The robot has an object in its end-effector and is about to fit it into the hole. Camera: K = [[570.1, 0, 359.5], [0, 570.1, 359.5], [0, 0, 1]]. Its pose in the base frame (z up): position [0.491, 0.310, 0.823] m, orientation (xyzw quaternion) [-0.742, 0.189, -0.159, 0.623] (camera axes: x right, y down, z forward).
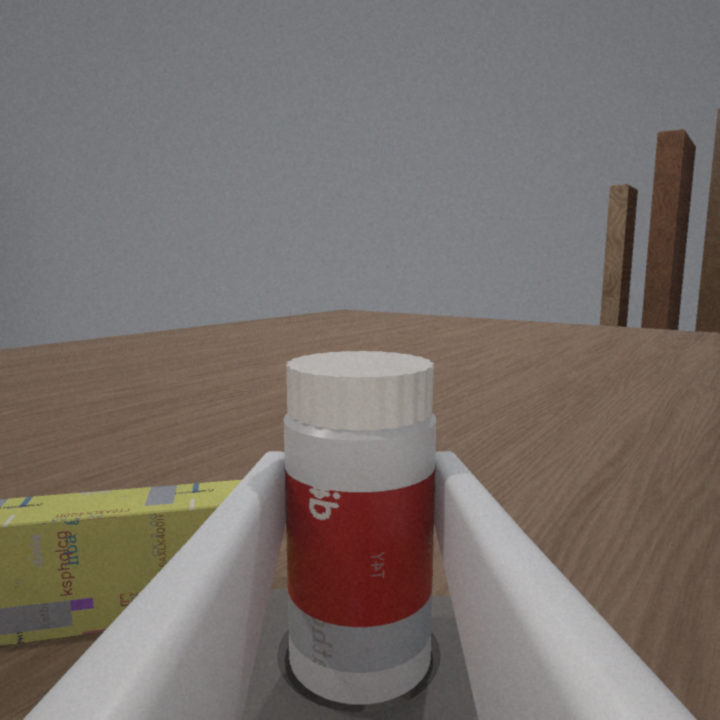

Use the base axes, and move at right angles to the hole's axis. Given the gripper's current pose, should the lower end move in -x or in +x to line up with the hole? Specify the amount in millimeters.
+x, 2.6 mm
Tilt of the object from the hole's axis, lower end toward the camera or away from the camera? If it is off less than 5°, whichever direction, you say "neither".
neither
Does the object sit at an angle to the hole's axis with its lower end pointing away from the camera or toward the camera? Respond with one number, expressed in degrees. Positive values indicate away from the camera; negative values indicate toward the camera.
0
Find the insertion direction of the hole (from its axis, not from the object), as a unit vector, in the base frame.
[0.00, 0.00, -1.00]
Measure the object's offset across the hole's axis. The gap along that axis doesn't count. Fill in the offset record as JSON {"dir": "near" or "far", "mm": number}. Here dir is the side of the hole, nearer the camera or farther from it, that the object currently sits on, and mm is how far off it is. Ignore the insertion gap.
{"dir": "near", "mm": 6.0}
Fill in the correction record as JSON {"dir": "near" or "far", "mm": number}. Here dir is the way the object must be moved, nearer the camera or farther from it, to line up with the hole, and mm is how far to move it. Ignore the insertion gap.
{"dir": "far", "mm": 6.0}
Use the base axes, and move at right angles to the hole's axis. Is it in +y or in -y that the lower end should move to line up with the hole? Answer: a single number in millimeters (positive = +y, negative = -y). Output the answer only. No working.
5.4
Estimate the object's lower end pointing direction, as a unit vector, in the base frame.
[0.00, 0.00, -1.00]
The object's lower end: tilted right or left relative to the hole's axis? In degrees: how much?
0°
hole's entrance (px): (358, 648)
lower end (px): (359, 656)
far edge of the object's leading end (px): (359, 618)
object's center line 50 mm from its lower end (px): (359, 484)
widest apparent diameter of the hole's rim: 148 px
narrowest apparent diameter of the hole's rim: 100 px
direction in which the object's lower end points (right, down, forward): [0.00, 0.98, 0.17]
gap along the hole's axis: 2.0 mm
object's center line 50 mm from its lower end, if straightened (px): (359, 484)
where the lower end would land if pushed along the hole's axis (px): (359, 663)
